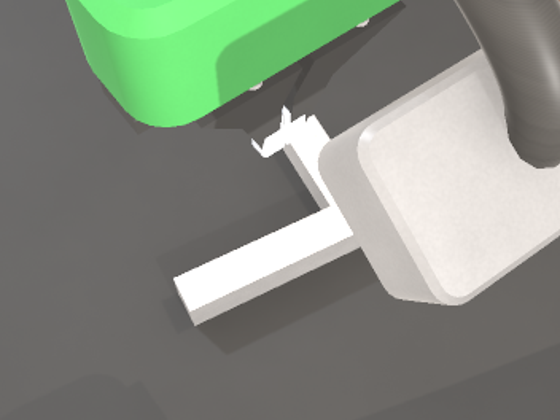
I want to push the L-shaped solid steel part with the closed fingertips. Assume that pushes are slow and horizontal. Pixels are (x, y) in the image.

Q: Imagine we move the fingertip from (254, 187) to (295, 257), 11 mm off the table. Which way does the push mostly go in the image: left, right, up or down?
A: down

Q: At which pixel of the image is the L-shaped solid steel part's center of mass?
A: (295, 225)

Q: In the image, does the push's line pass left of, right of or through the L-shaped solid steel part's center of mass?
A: Left of it

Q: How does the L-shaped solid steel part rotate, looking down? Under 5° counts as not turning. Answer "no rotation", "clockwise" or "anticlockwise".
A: anticlockwise
